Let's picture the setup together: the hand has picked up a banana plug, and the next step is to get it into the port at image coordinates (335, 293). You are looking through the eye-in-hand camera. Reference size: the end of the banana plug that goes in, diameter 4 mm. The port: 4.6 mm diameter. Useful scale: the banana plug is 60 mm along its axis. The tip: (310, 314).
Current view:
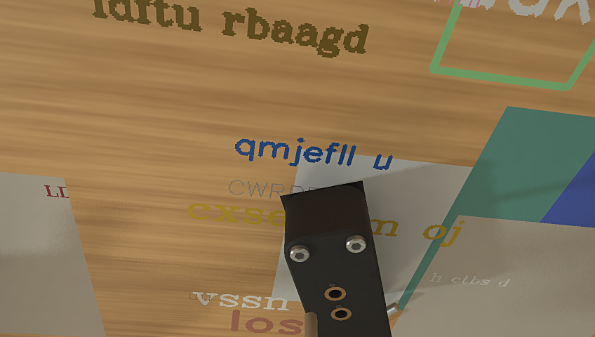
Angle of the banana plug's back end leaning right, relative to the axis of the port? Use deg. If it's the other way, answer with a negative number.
-1
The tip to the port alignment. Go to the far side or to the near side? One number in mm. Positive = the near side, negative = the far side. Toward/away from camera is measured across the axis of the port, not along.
-4.7
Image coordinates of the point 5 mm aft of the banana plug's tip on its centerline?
(311, 328)
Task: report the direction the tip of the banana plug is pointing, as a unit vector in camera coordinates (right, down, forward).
[0.01, -0.56, 0.83]
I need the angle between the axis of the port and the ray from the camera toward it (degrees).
52 deg
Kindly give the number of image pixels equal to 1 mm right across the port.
2.9
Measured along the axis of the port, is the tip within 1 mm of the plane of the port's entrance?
No
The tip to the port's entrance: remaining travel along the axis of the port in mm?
11.1 mm
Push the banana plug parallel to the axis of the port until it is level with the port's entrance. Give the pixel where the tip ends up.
(309, 286)
